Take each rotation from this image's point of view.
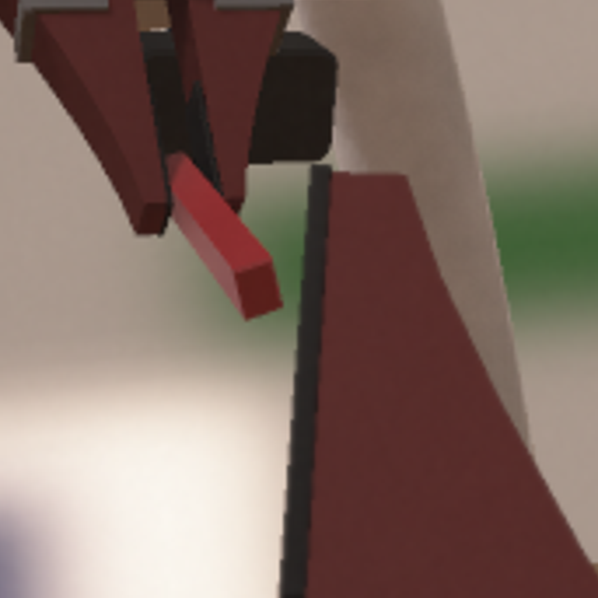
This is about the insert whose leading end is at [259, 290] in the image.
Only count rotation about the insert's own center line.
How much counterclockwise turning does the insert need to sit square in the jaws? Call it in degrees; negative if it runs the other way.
-14.7
